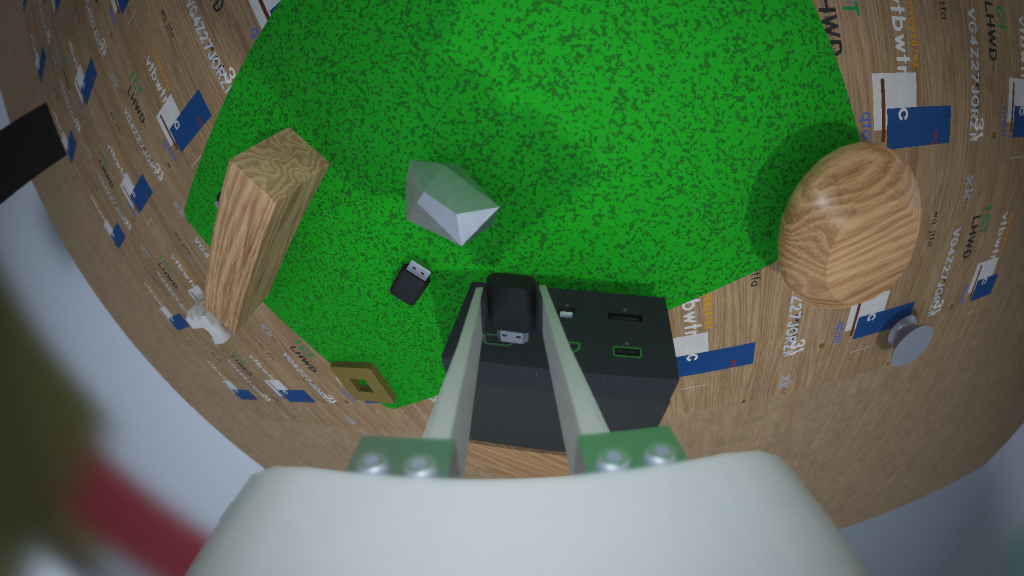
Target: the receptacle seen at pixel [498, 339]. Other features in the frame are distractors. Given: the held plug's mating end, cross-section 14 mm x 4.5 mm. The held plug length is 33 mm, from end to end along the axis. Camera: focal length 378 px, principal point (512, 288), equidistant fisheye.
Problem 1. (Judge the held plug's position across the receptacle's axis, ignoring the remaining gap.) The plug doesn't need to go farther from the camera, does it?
Yes, it does.

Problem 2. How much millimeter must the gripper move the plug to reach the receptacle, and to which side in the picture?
6.7 mm to the left
